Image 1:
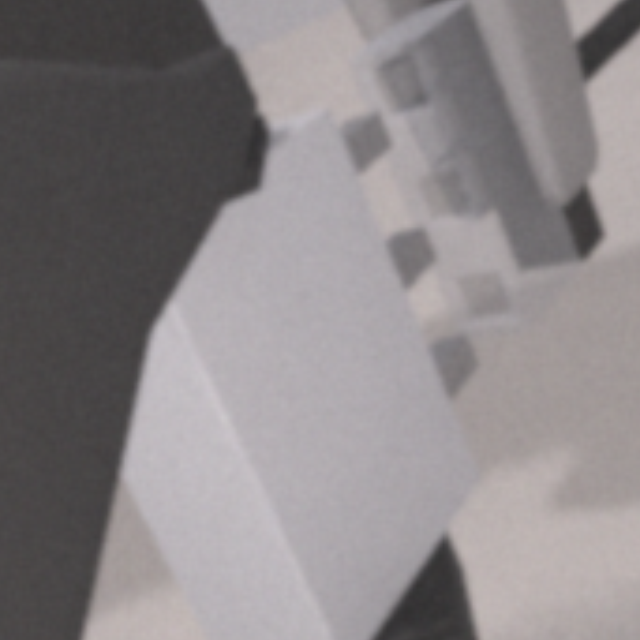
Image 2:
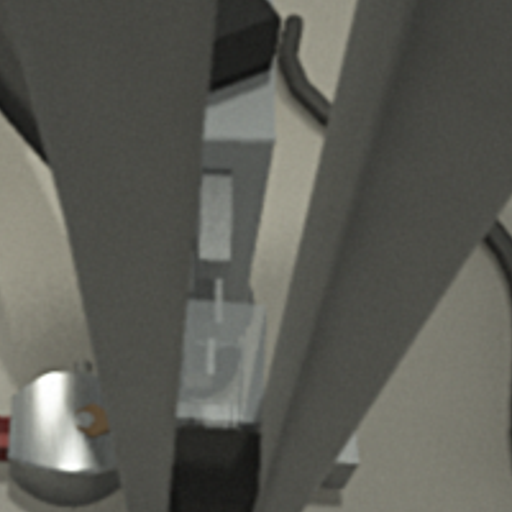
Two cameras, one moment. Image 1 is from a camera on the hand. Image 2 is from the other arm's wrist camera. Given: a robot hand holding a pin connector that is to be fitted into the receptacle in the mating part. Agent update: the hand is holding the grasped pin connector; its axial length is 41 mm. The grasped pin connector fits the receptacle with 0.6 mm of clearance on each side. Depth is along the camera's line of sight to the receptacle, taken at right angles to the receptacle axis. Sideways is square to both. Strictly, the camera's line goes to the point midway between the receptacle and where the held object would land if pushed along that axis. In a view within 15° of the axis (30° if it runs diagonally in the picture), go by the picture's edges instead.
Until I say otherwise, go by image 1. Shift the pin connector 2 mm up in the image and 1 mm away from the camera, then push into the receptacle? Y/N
No. Swing the pin connector's rear end 2° away from the camera, pivoting on its tip. Then make that move, and slide it straight in.
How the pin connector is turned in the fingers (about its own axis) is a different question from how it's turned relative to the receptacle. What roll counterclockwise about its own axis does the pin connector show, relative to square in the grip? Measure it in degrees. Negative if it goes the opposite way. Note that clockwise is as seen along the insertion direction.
0
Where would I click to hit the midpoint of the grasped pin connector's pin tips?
(415, 245)
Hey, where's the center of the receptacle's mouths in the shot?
(440, 199)
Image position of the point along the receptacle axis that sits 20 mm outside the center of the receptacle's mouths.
(347, 290)
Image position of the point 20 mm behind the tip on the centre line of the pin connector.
(319, 344)
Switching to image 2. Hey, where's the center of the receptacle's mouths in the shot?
(213, 386)
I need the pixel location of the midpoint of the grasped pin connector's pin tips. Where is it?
(206, 330)
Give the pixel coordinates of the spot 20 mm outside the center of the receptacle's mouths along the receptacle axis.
(221, 259)
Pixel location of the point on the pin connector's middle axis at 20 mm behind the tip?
(208, 209)
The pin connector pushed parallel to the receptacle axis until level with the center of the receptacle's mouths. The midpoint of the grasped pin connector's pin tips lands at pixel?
(201, 389)
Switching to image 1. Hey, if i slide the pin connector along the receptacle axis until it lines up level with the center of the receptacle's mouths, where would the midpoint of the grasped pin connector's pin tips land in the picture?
(455, 205)
